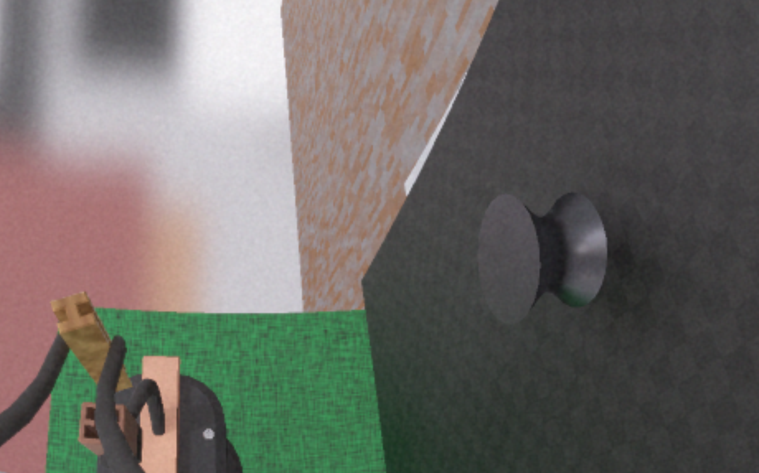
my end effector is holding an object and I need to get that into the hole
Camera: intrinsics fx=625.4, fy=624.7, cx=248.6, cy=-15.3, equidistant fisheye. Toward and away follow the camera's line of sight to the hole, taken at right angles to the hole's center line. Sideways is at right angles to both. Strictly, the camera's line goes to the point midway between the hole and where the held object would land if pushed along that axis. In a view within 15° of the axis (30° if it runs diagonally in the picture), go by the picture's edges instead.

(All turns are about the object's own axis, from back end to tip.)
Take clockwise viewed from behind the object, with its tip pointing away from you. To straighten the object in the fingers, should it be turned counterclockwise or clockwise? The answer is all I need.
clockwise
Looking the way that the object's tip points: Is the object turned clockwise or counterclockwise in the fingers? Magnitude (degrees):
23° counterclockwise
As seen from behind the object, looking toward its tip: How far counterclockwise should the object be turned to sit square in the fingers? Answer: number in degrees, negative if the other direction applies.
-23
